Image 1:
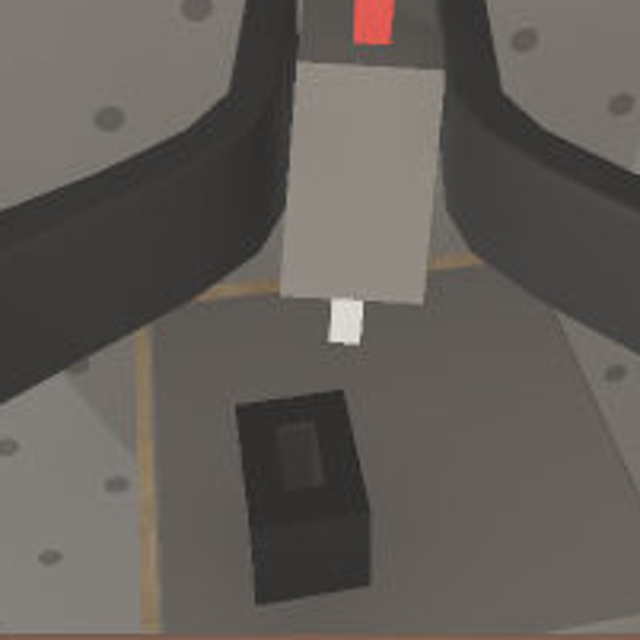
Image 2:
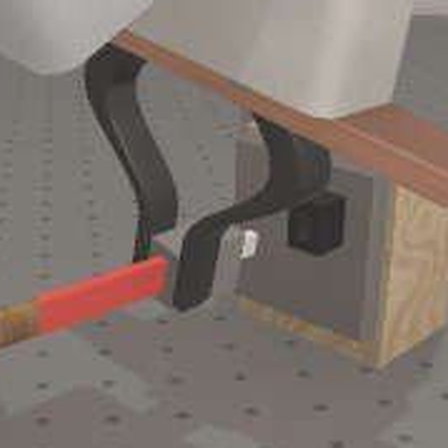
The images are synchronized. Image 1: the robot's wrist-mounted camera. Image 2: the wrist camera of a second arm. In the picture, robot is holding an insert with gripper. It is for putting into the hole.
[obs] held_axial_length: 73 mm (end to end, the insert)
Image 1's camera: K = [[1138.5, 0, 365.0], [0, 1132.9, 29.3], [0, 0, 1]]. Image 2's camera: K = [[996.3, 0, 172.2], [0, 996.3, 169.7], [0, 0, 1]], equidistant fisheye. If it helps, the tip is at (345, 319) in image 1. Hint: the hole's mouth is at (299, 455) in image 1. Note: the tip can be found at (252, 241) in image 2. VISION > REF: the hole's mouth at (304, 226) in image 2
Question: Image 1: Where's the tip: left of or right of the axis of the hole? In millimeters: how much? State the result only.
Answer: 4 mm right

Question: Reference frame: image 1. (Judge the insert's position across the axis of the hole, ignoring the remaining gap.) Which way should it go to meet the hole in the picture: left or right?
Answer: Left

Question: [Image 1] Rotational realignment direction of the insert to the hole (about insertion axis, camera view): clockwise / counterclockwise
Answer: counterclockwise

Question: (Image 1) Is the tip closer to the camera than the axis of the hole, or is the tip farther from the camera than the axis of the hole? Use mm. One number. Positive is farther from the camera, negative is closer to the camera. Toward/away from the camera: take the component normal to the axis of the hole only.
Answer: 2

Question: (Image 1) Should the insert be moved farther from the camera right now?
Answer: No

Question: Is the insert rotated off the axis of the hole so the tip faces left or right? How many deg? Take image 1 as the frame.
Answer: 4° left

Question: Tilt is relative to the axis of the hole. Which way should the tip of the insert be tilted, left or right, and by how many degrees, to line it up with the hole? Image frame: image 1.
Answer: Right, 4 degrees

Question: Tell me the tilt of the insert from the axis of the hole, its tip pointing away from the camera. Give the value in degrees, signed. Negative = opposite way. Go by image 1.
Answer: -1

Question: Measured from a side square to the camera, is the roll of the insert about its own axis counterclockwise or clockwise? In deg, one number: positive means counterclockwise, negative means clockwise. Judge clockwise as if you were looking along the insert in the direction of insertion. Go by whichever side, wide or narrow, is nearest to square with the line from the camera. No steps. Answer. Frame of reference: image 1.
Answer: 3
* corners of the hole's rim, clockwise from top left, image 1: (276, 429), (312, 423), (323, 483), (285, 489)
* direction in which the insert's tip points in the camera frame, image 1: [-0.07, 0.87, 0.49]
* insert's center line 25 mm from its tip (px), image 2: (175, 269)
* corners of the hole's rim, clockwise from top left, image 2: (299, 212), (309, 216), (308, 240), (298, 236)
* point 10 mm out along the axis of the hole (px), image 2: (278, 237)
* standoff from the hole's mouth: 14 mm
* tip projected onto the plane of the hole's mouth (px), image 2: (289, 226)
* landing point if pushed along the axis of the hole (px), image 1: (346, 436)
